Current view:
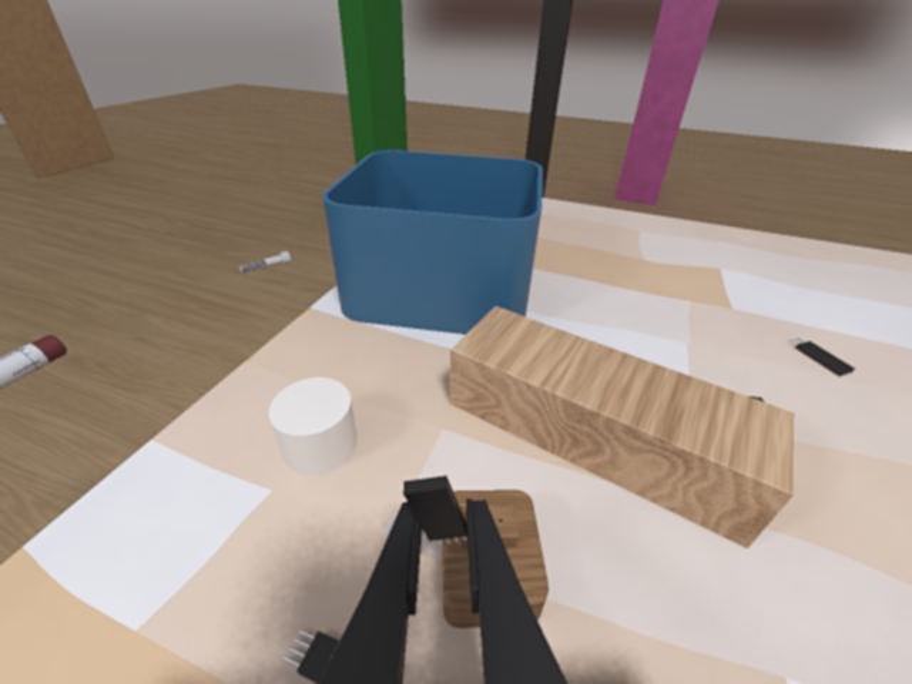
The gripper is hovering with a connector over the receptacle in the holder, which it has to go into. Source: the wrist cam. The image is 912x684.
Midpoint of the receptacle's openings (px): (489, 520)
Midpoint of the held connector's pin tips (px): (452, 541)
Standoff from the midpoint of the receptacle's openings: 10.9 mm
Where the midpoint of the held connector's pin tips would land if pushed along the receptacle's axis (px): (451, 559)
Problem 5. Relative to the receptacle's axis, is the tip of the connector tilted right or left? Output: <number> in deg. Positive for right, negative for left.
12
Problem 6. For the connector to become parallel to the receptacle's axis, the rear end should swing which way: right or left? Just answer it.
Right
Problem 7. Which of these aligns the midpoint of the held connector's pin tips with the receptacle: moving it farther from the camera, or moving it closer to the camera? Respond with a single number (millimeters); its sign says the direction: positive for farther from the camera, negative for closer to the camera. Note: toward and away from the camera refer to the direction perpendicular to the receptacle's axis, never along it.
14.3
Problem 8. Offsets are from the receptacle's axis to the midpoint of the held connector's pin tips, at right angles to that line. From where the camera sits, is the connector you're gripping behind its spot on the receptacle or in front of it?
In front
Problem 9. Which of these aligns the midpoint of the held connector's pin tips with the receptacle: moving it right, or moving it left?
Right
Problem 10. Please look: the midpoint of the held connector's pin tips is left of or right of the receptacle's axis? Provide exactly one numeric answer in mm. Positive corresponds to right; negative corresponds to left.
-10.8
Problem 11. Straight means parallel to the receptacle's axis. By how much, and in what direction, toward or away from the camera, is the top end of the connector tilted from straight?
6° toward the camera
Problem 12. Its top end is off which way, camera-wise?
Toward the camera.
